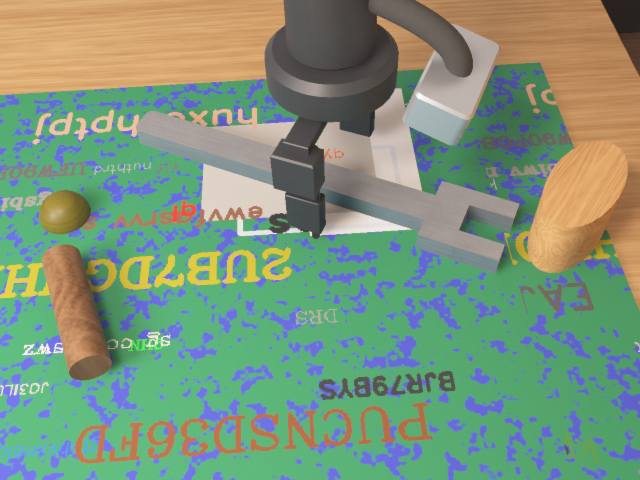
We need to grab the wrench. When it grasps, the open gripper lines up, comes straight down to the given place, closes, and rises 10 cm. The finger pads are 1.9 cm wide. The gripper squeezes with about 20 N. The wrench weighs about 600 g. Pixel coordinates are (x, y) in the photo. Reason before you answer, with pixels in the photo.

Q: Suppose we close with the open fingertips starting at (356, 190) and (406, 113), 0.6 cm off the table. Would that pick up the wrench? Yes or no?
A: Way in: a finger hits the wrench at (371, 189).
Answer: No
